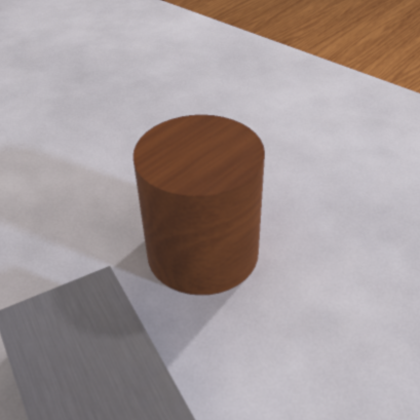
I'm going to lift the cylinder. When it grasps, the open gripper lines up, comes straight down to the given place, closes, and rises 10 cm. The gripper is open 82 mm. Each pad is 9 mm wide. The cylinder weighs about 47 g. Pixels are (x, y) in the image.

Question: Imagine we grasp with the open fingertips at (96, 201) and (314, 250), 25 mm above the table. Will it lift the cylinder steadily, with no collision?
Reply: Yes
